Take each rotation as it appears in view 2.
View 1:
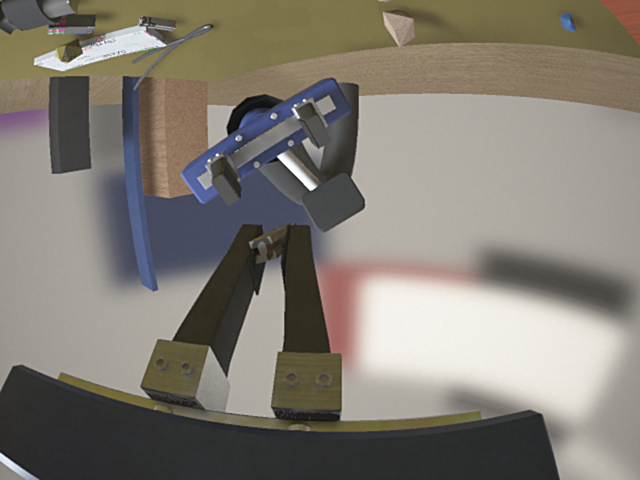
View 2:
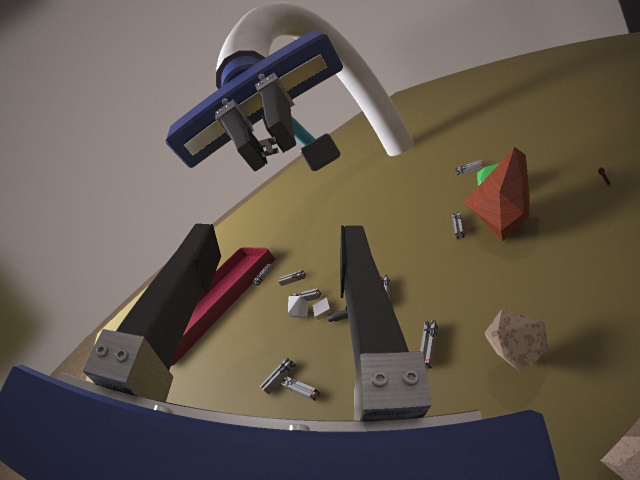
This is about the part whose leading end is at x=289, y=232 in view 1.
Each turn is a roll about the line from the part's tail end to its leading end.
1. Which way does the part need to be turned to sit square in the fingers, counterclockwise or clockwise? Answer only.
counterclockwise

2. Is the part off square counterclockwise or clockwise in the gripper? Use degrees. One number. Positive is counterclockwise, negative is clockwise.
-17.6

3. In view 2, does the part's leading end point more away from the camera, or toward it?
toward
